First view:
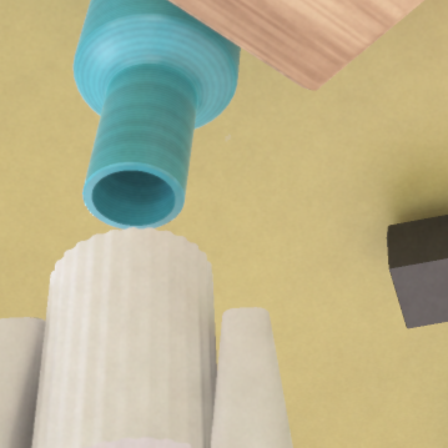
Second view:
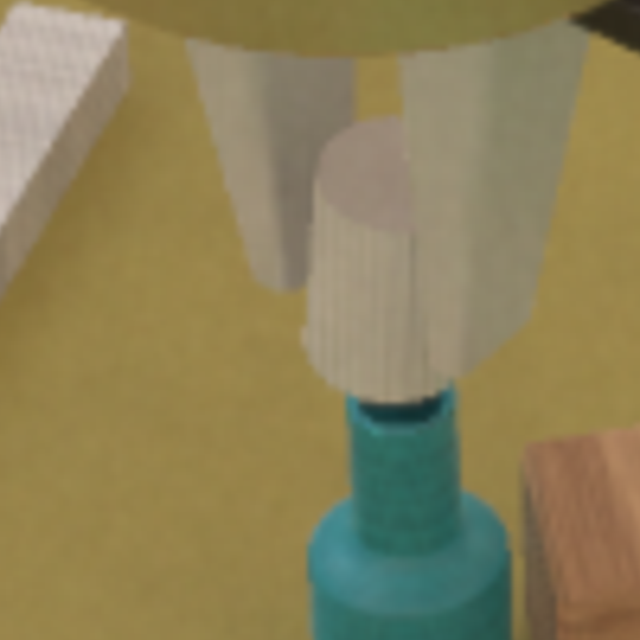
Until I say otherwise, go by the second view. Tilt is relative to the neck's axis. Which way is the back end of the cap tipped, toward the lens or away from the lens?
Toward the lens
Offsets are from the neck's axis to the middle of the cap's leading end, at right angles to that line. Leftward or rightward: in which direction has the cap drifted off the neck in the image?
Leftward
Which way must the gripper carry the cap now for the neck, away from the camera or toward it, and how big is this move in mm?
Away from the camera, 3 mm.
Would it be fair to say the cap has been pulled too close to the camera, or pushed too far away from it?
pulled
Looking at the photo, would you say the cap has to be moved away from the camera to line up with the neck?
Yes
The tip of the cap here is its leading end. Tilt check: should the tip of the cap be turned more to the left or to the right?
right
